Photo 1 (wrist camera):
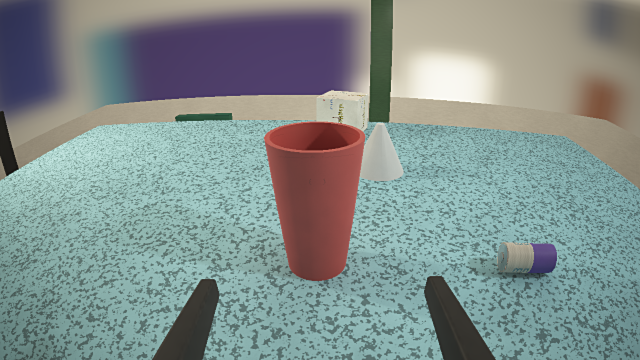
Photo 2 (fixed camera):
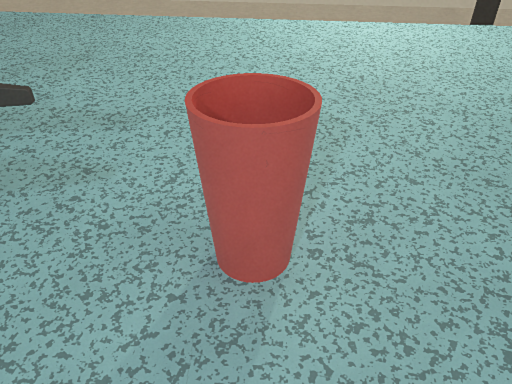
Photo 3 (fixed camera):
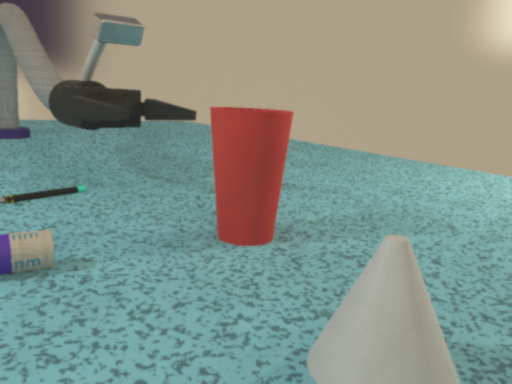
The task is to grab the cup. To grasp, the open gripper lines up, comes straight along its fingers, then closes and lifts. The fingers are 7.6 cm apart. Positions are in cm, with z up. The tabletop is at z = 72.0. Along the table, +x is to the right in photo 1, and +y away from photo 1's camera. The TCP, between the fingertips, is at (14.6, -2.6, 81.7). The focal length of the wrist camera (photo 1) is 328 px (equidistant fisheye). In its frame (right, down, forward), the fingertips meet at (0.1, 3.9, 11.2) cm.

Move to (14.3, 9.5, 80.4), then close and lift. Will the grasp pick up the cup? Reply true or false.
true

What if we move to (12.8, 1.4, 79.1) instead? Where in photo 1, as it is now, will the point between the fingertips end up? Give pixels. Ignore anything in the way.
(285, 269)

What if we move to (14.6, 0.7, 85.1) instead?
(320, 163)
